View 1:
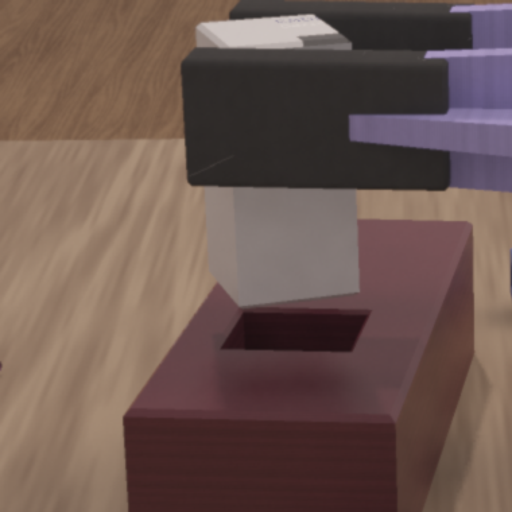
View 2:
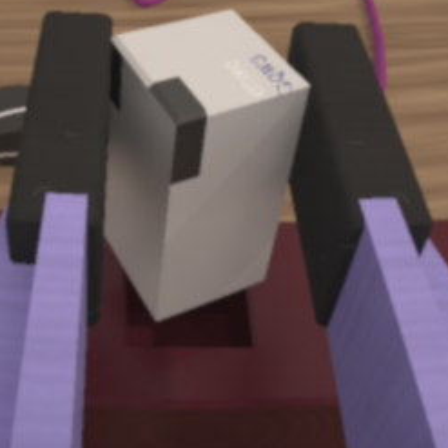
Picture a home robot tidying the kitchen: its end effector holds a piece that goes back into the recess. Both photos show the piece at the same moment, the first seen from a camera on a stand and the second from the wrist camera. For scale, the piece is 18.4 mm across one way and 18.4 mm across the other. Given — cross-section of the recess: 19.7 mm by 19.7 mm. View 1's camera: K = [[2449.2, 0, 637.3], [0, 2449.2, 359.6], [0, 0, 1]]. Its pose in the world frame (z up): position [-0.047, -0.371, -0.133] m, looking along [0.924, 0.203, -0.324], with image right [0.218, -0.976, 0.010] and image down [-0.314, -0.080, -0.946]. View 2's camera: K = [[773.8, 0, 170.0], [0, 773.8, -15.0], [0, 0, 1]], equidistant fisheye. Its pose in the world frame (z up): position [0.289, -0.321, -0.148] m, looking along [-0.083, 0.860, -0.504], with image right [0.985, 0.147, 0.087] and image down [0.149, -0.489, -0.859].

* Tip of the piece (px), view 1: (283, 285)
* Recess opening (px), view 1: (294, 328)
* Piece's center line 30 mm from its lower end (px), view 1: (275, 92)
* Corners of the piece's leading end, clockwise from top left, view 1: (214, 276), (322, 263), (353, 295), (242, 309)
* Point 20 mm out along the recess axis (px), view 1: (289, 202)
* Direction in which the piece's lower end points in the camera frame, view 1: [-0.01, 0.94, 0.34]
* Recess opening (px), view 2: (187, 294)
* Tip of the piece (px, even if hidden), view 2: (182, 260)
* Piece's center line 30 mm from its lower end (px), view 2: (201, 114)
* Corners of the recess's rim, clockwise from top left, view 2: (127, 246), (242, 249), (254, 344), (125, 342)
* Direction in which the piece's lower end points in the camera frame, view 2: [-0.07, 0.86, 0.50]
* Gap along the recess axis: 7.3 mm
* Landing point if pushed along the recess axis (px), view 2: (178, 288)
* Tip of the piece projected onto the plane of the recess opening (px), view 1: (285, 331)

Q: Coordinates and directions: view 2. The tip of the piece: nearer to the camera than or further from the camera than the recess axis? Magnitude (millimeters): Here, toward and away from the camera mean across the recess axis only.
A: Further, 0.9 mm

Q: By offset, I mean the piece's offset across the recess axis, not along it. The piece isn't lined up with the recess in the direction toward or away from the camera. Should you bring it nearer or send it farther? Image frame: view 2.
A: Nearer

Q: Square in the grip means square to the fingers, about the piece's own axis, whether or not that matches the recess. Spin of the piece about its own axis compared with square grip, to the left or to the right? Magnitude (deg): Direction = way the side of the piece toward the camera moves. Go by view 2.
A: Right, 25.5°

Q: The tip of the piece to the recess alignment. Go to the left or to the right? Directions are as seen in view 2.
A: Right

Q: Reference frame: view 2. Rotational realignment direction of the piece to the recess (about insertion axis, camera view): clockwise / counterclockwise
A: clockwise
